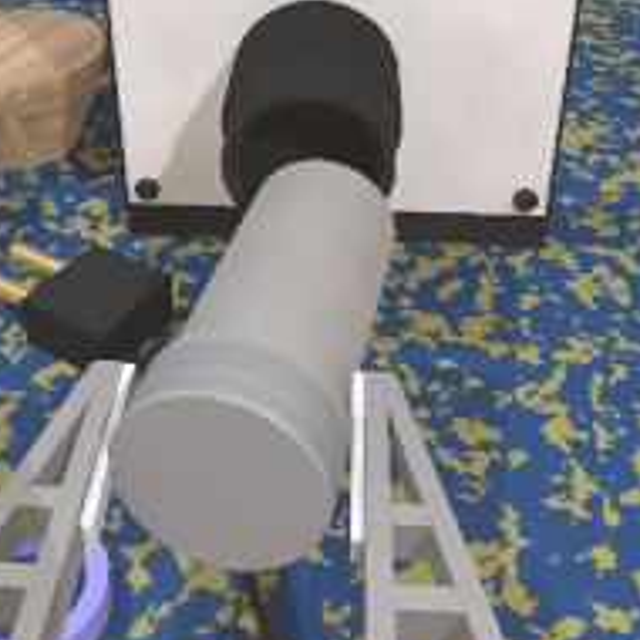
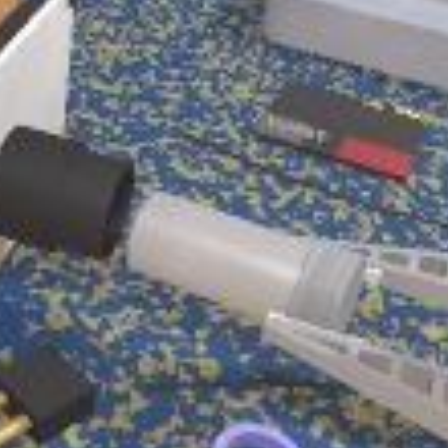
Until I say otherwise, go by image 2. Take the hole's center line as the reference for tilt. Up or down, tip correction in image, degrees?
Down 4°
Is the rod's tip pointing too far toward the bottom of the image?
No
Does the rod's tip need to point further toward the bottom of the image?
Yes
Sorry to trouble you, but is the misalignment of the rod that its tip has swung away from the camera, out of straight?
Yes
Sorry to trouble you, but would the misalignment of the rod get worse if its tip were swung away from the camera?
Yes
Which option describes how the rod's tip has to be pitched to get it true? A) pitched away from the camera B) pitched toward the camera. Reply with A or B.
B
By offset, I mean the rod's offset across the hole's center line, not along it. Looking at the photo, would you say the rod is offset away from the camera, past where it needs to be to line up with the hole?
Yes
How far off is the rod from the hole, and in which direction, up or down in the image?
3.0 mm down
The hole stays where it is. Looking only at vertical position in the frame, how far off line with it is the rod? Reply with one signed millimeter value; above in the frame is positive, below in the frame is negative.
-3.0 mm
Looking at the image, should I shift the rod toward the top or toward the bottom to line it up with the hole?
Shift it toward the top of the image.
